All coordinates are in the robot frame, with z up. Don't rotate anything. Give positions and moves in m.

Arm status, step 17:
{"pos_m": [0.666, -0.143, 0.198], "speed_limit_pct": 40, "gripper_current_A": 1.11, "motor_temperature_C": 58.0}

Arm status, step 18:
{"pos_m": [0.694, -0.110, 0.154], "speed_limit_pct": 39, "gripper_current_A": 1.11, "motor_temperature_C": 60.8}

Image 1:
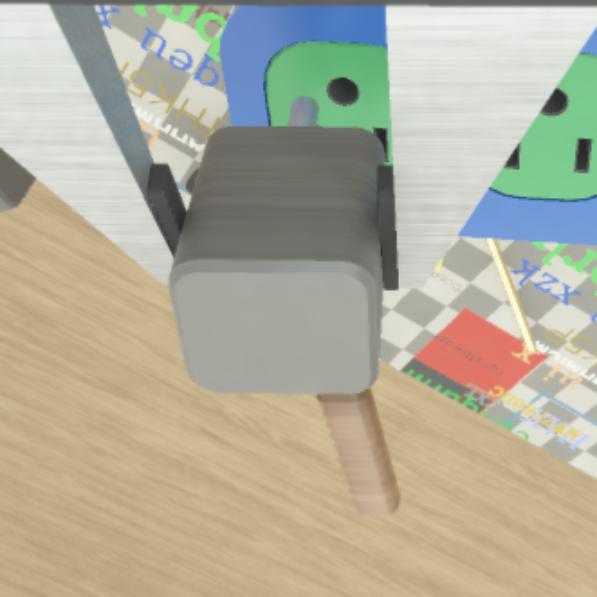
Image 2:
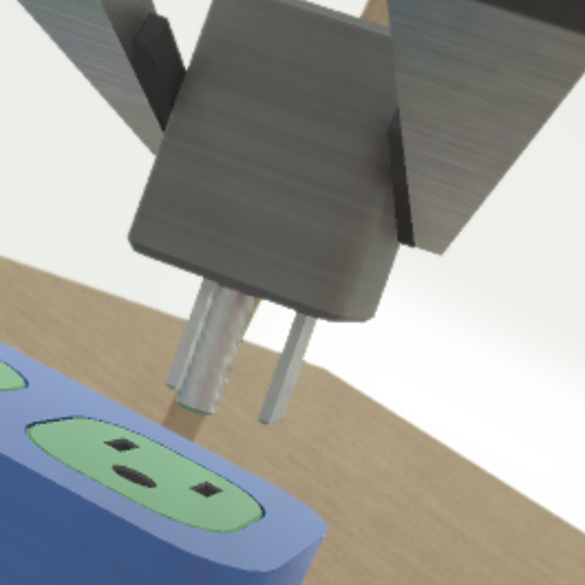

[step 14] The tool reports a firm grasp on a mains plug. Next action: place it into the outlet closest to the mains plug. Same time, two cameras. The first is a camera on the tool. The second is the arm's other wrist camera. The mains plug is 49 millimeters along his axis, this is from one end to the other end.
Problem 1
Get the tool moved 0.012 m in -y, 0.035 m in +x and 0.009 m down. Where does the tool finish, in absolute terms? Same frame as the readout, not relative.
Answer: [0.729, -0.122, 0.145]

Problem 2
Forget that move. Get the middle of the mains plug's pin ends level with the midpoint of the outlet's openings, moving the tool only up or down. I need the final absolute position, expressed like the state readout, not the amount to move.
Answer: [0.694, -0.110, 0.143]
